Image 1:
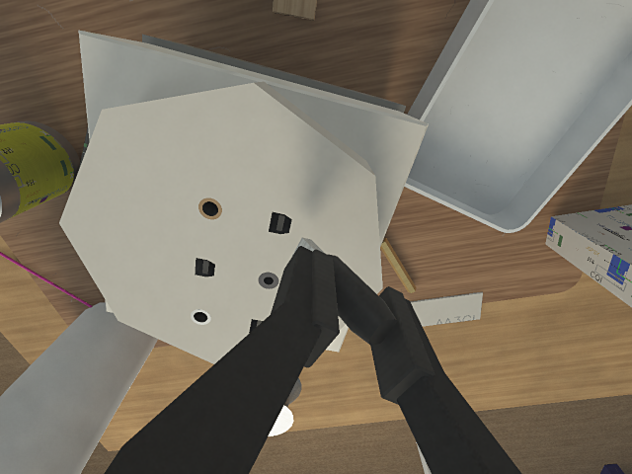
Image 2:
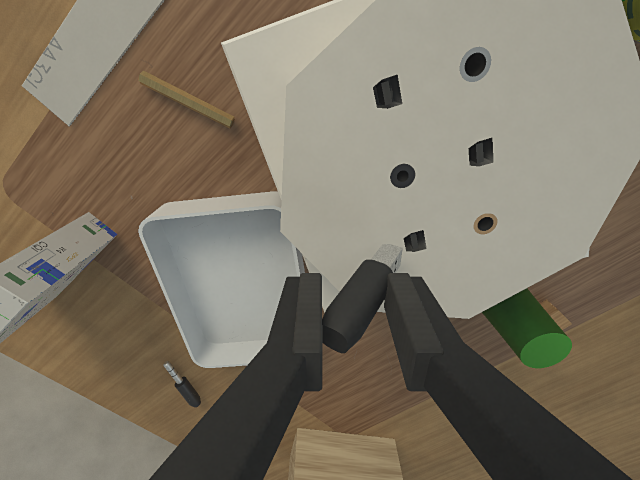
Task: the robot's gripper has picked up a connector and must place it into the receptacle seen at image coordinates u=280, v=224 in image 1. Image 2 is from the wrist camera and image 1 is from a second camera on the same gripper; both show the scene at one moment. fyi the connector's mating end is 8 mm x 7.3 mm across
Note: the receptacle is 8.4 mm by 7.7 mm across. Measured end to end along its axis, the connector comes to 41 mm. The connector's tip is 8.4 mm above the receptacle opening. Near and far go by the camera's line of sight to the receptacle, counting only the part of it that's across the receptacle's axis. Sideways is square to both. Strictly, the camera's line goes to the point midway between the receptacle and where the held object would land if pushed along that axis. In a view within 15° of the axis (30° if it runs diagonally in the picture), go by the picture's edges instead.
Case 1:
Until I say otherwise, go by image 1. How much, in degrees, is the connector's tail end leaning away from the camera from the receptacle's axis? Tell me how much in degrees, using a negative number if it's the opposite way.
+3
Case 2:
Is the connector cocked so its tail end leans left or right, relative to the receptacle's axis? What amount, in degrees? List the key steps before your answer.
Tip at (304, 248)
30 mm back along its center line: (357, 304)
If it were straight, that would be at (300, 304)
The difference has a component of 59.4 px right
At about 3.59 px/mm, that's 59.4 / 3.59 = 16.5 mm
Its tail end leans asin(16.5 / 30) = 33° that way, so its tip points left
Answer: Right, 33°
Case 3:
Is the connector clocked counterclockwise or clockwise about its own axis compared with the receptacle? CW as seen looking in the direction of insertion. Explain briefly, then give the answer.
Across its tip, its midline runs from (299, 257) to (309, 238)
Matched to the receptacle, that would run from (301, 257) to (306, 238)
So it's rolled about 17° clockwise
Answer: Clockwise
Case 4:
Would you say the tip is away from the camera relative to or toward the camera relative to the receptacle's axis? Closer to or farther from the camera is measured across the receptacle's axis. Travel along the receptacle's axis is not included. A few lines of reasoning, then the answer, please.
Image 1: tip at (304, 248), receptacle at (280, 224)
Image 2: tip at (391, 253), receptacle at (414, 242)
Let g be the gap along the axis, d the offset away from image 1's camera, and s the offset to the right in image 1
s ≈ 9.7 mm
In image 1 it looks 6.3 mm out along the axis: 0.44 g + 0.89 d - 0.09 s = 6.3
In image 2 it looks -0.3 mm out along the axis: 0.54 g - 0.82 d - 0.18 s = -0.3
Solving: g = 8.5 mm, d = 3.8 mm
Answer: Away
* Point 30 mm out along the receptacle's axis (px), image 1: (269, 270)
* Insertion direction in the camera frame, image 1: [0.00, -0.46, 0.89]
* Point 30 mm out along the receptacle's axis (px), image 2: (443, 291)
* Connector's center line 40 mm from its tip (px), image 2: (334, 337)
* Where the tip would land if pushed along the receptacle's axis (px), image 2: (386, 242)
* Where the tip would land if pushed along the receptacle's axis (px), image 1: (304, 237)
